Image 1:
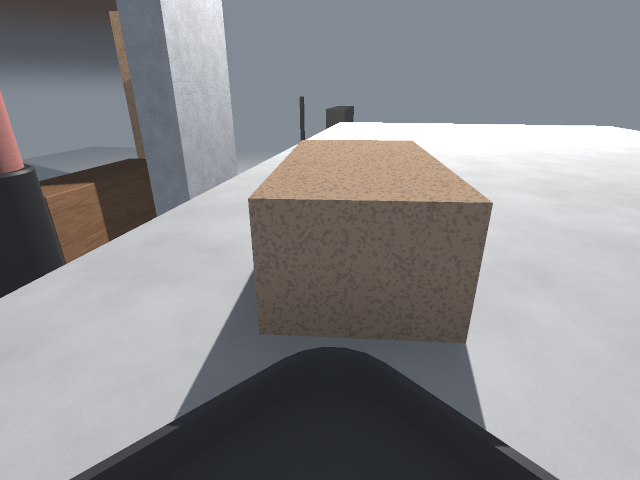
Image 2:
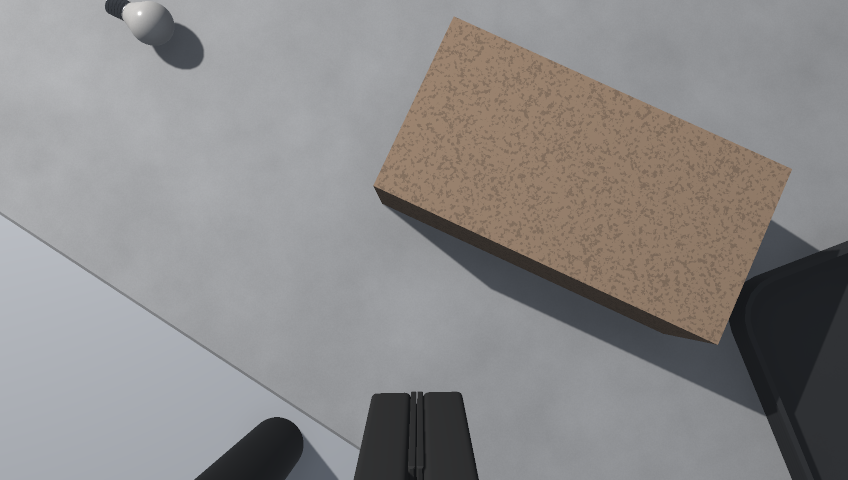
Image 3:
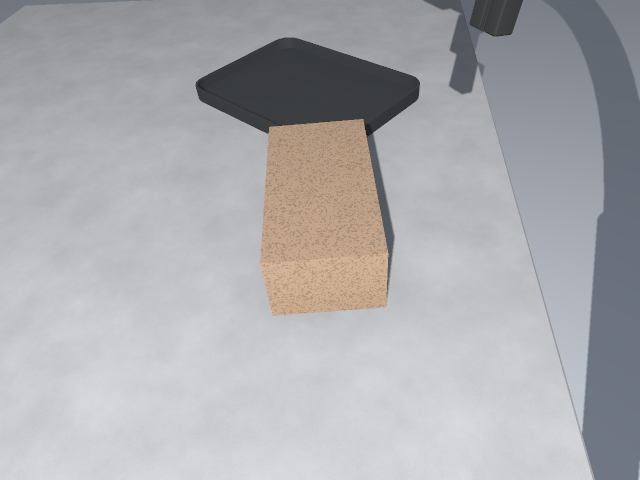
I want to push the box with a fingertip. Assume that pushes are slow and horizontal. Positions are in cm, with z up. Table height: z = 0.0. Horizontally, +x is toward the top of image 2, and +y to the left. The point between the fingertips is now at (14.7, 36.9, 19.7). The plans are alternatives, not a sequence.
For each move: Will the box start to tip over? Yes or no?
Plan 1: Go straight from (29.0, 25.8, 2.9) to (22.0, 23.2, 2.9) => No
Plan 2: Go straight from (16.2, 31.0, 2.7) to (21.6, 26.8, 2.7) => No
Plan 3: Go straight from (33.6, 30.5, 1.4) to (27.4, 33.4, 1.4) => No
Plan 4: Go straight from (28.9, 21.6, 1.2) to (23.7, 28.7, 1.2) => No
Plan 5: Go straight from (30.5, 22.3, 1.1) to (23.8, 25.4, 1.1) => No
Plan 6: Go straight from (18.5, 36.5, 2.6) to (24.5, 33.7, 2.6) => No
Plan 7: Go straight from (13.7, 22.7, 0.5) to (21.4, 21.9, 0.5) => No
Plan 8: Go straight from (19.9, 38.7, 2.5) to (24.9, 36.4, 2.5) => No
